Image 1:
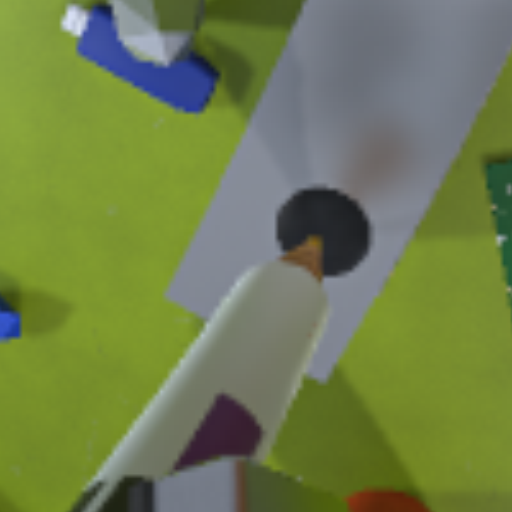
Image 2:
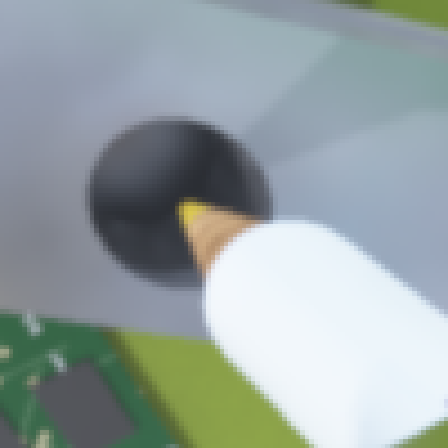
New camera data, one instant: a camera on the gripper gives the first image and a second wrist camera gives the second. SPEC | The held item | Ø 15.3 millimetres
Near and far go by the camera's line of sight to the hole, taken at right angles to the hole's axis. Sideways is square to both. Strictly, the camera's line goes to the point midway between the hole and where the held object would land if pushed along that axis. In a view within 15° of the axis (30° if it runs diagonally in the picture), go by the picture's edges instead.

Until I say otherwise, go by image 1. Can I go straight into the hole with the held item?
No. Swing the held item's tail end 2° left and 8° farther from the camera, pivoting on its leading end. Then slide it straight in.
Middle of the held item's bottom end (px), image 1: (315, 241)
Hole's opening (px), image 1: (323, 232)
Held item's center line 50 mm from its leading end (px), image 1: (255, 349)
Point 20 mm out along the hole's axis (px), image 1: (291, 277)
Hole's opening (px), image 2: (182, 205)
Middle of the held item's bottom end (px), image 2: (188, 210)
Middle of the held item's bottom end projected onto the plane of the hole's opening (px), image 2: (182, 203)
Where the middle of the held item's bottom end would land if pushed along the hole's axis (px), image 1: (321, 232)
